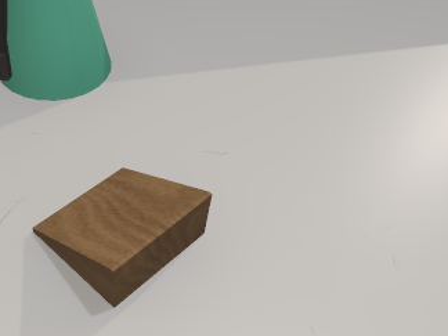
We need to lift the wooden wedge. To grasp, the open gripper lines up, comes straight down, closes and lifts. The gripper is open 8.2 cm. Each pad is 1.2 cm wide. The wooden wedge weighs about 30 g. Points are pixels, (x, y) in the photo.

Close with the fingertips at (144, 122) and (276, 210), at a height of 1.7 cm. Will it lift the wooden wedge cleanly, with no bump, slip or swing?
No.
